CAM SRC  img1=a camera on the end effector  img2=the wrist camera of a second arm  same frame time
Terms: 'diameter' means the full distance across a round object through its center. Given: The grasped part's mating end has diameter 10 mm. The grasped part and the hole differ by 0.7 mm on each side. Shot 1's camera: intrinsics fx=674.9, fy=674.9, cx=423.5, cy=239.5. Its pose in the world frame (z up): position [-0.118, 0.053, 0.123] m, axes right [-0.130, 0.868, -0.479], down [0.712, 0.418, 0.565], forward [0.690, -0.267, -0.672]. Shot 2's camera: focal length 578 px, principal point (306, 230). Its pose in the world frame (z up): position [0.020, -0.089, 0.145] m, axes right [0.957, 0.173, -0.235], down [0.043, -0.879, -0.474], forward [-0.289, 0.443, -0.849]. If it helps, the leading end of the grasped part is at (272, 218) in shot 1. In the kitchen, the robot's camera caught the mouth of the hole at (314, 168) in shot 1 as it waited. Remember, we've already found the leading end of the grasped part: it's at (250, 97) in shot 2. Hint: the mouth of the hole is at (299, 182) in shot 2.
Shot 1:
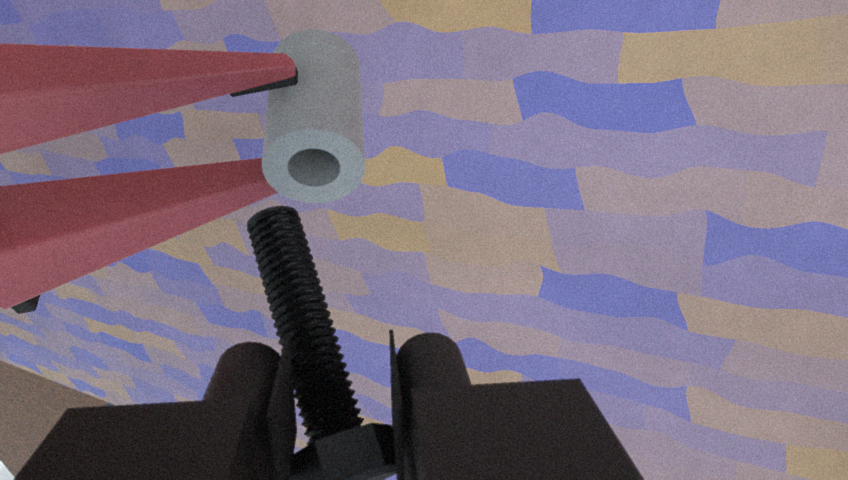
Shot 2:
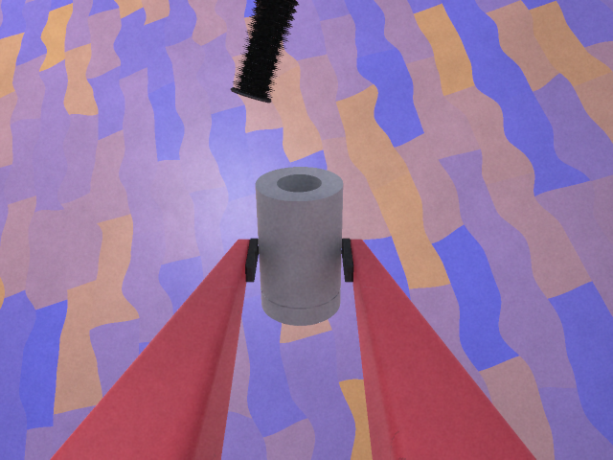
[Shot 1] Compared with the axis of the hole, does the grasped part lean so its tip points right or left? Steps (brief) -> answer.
Tip at (272, 218)
30 mm back along its center line: (317, 371)
If it were straight, that would be at (262, 362)
The difference has a component of 55.8 px right
At about 6.3 px/mm, that's 55.8 / 6.3 = 8.9 mm
Its rear end leans asin(8.9 / 30) = 17° that way, so its tip points left
Answer: Left

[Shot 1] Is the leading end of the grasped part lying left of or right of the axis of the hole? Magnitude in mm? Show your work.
Tip at (272, 218), hole at (314, 168)
Gap along the axis ≈ 23.2 mm
Pushed straight in, it lands at (278, 135)
Its miss has a component of 37.2 px left
Scale that way ≈ 4.8 px/mm
Offset = 37.2 / 4.8 = 7.8 mm
Answer: 7.8 mm left

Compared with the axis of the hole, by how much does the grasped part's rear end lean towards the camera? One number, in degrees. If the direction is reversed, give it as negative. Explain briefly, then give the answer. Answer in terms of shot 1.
If it were straight, the grasped part would be seen about 48° from end-on
It's seen about 62° from end-on
Its rear end leans 62 - 48 = 14° farther from the camera, so its tip points closer to the camera
Answer: -14

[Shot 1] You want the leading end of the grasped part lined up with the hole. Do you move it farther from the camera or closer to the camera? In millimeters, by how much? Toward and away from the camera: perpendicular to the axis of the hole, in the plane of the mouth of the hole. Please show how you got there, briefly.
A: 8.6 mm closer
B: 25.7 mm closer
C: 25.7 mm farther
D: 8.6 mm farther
Shot 1: tip at (272, 218), hole at (314, 168)
Shot 2: tip at (250, 97), hole at (299, 182)
Let g be the gap along the axis, d the offset away from shot 1's camera, and s the offset to the right in shot 1
s ≈ -7.7 mm
In shot 1 it looks 9.6 mm out along the axis: 0.69 g + 0.72 d + 0.03 s = 9.6
In shot 2 it looks 19.6 mm out along the axis: 0.92 g - 0.13 d + 0.37 s = 19.6
Solving: g = 23.2 mm, d = -8.6 mm
Answer: D

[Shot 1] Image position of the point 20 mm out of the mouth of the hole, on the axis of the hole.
(312, 238)

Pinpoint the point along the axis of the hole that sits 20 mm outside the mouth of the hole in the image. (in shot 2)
(298, 105)

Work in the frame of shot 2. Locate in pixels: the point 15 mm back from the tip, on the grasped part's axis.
(268, 30)

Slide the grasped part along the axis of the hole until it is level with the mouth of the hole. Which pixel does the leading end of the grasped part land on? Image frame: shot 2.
(255, 190)
